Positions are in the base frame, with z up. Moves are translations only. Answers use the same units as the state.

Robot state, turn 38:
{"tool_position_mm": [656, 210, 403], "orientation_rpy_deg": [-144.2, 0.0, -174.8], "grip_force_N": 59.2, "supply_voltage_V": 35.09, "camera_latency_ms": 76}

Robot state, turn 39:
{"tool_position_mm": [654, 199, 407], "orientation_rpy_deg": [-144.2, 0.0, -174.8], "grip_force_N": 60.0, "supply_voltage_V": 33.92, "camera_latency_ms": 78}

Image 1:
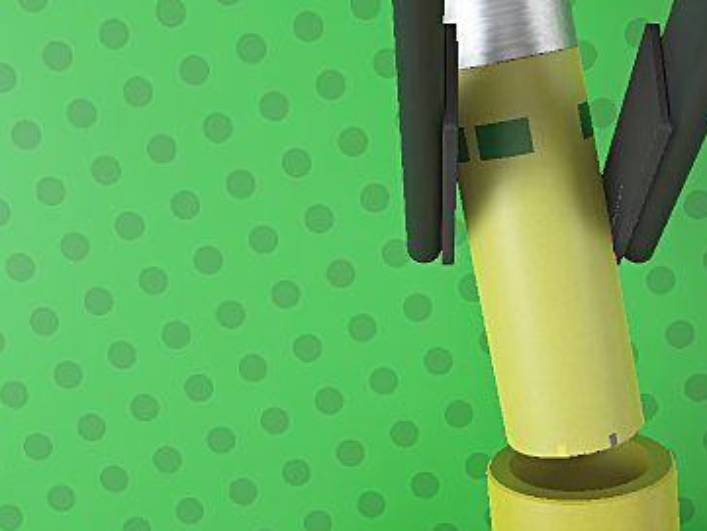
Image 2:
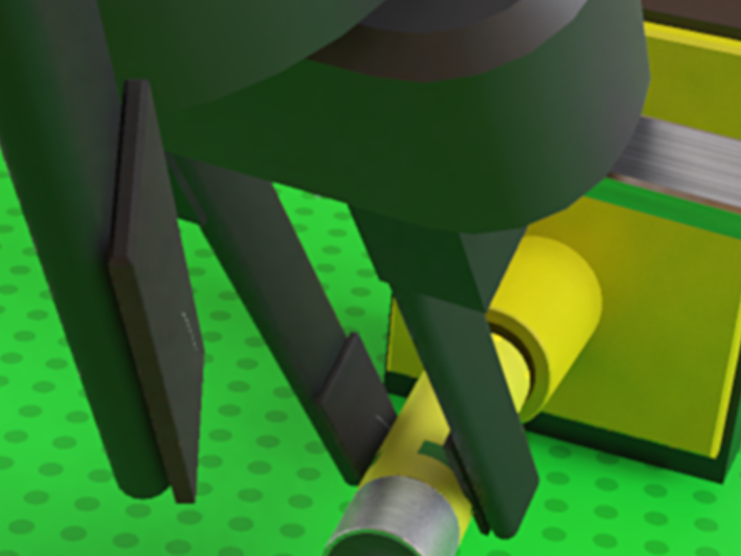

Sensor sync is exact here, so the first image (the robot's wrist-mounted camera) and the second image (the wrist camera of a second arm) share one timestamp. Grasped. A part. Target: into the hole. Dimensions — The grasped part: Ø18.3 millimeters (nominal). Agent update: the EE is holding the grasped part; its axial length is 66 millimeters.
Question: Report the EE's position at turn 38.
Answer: [656, 210, 403]
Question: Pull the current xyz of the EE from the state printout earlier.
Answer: [654, 199, 407]
